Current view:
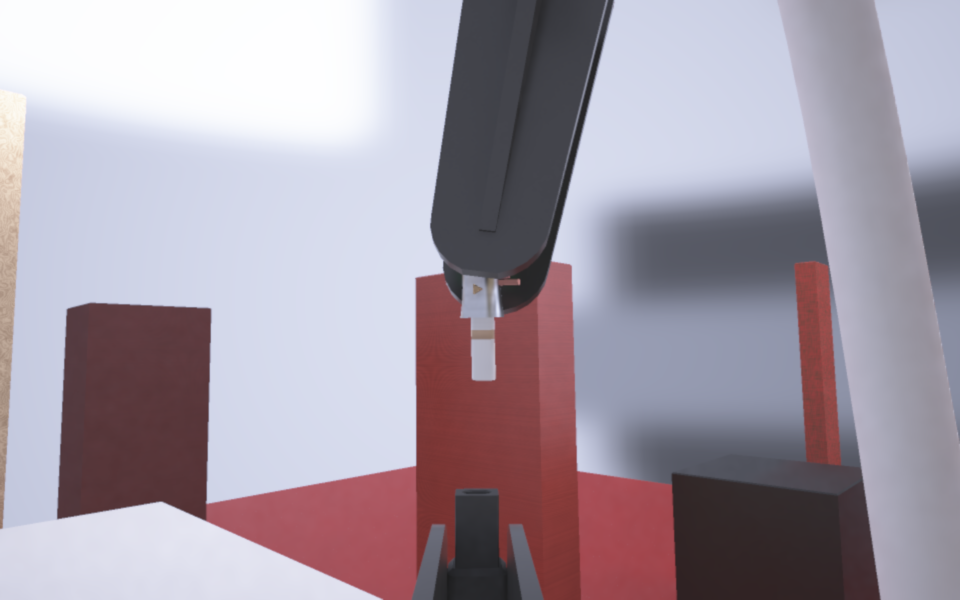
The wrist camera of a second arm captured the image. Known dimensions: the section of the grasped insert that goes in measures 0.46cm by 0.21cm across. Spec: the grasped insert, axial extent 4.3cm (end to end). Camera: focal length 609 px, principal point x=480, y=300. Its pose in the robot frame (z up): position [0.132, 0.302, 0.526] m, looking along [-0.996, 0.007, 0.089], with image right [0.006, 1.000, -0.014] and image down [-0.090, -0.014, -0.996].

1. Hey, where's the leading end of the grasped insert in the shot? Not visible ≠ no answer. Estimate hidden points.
x=483, y=379
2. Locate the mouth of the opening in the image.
x=476, y=491
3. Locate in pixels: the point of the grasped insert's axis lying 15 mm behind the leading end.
x=482, y=302
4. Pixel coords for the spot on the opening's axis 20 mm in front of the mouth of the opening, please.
x=476, y=387
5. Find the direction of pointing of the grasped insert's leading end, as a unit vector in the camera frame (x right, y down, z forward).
[0.02, 1.00, -0.02]
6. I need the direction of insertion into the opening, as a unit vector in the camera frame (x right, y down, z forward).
[0.01, 1.00, -0.09]
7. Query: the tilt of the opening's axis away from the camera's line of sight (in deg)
78 deg
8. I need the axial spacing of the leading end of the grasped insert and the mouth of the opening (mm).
21.5 mm
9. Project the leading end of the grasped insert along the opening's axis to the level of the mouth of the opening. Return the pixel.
x=484, y=492
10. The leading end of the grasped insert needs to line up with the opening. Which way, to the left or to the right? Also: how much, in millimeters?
Left, 1.5 mm
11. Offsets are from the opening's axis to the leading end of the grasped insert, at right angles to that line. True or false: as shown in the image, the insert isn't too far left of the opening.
True
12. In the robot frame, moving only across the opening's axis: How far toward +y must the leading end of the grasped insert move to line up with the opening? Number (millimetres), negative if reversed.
-1.5
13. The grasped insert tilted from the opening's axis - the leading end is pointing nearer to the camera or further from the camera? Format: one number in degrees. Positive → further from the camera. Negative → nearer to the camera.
4
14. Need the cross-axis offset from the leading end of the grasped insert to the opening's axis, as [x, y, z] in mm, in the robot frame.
[-0.6, -1.5, 0.0]
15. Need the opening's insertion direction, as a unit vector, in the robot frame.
[0.00, -0.01, -1.00]
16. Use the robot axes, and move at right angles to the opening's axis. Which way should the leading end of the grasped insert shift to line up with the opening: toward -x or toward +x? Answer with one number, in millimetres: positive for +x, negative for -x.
-0.6
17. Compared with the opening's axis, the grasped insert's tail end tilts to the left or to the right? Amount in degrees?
Left, 1 deg
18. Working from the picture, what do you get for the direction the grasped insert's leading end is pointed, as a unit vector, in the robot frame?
[-0.07, 0.01, -1.00]
